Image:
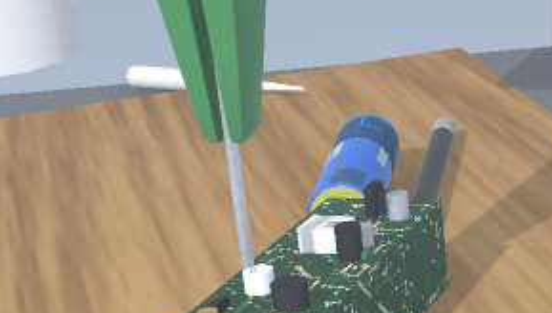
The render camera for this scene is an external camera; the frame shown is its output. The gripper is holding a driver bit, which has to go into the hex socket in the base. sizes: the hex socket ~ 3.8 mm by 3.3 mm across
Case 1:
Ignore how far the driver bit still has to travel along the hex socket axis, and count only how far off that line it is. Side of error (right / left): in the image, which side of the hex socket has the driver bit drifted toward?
Left
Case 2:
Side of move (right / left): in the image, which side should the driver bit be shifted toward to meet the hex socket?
Right
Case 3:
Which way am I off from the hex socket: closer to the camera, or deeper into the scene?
Deeper into the scene.
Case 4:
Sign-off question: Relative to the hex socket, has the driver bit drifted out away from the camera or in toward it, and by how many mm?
Out away from the camera, 3 mm
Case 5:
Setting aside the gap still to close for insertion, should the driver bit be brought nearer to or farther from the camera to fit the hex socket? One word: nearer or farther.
nearer
